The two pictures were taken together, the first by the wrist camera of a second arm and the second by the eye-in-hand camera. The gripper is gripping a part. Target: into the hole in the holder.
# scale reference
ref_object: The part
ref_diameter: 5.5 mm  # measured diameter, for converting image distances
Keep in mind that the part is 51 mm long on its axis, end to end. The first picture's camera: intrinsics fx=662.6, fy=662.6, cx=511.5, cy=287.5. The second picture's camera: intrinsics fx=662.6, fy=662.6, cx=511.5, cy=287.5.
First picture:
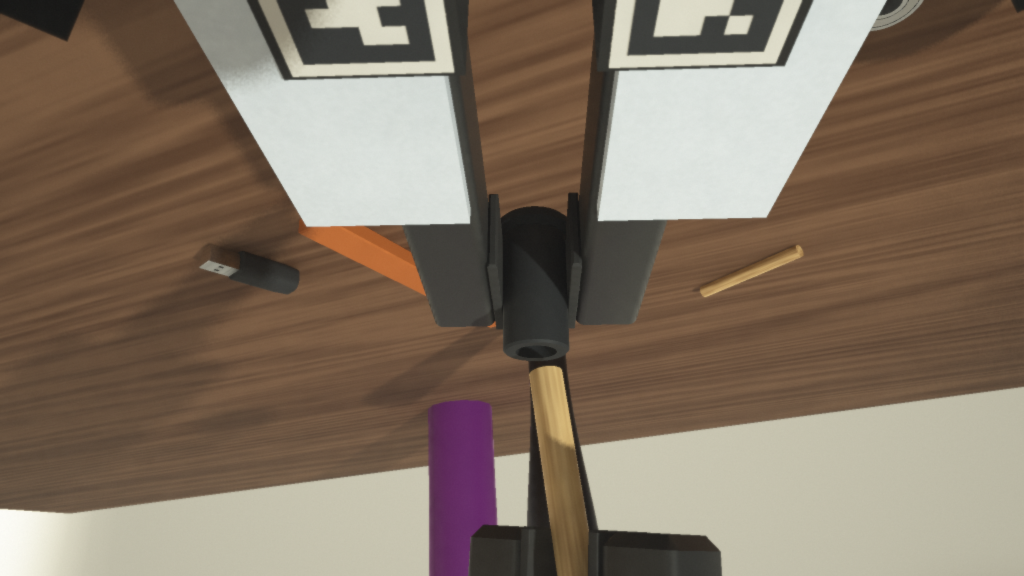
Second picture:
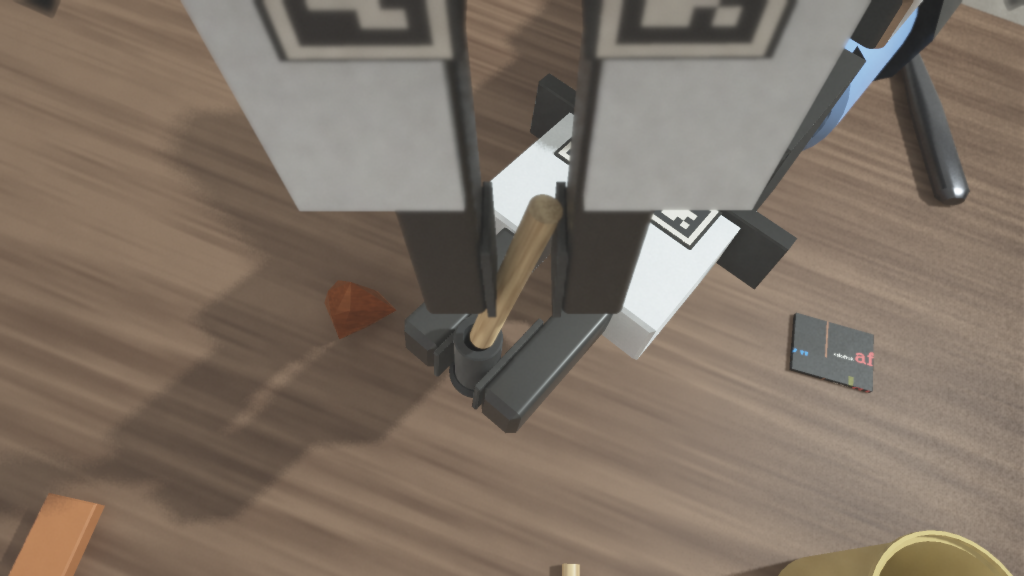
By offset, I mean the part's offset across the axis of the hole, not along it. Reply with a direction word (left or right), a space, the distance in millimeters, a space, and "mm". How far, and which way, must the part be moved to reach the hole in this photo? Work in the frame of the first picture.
left 1.5 mm
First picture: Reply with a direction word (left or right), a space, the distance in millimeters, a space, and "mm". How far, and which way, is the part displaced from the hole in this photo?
right 1.5 mm
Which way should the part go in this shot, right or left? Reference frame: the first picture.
It should go left.
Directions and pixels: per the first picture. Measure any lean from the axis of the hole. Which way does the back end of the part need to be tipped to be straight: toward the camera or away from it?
The back end needs to be tipped away from the camera.
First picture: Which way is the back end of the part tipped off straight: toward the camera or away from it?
The back end is tipped toward the camera.
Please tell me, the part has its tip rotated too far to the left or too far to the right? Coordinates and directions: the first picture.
Too far to the left.
